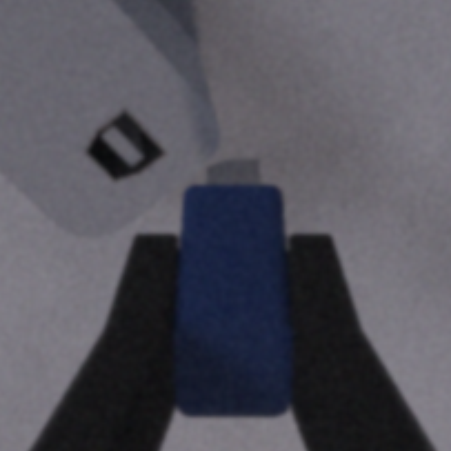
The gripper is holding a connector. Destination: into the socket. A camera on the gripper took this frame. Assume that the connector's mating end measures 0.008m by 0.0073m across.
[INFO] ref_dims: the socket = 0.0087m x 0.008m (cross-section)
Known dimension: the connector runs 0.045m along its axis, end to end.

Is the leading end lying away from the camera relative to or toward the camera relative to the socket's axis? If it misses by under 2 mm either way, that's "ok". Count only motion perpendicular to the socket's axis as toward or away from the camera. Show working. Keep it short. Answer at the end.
Leading end at x=233, y=184, socket at x=122, y=149
Gap along the axis ≈ 3.0 mm
Pushed straight in, it lands at x=230, y=173
Its miss has a component of 44.7 px away from the camera
Scale that way ≈ 6.3 px/mm
Offset = 44.7 / 6.3 = 7.1 mm
Answer: Away
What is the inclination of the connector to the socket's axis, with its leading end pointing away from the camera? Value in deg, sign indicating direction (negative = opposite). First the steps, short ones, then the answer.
Leading end at x=233, y=184
30 mm back along its center line: x=233, y=299
If it were straight, that would be at x=266, y=310
The difference has a component of 15.6 px toward the camera
At about 6.71 px/mm, that's 15.6 / 6.71 = 2.3 mm
Its back end leans asin(2.3 / 30) = 4° that way, so its leading end points away from the camera
Answer: 4
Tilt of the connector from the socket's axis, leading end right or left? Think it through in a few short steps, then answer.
Leading end at x=233, y=184
30 mm back along its center line: x=233, y=299
If it were straight, that would be at x=266, y=310
The difference has a component of 30.9 px left
At about 8.34 px/mm, that's 30.9 / 8.34 = 3.7 mm
Its back end leans asin(3.7 / 30) = 7° that way, so its leading end points right
Answer: Right
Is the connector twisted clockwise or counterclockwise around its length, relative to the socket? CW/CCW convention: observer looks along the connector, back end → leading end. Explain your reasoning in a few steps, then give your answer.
Across its leading end, its midline runs from x=206, y=184 to x=259, y=184
Matched to the socket, that would run from x=212, y=198 to x=254, y=170
So it's rolled about 38° clockwise
Answer: Clockwise
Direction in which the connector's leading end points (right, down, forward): [-0.02, -0.53, 0.85]
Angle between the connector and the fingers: 0°
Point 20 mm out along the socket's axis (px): x=133, y=227
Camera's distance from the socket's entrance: 18.6 cm
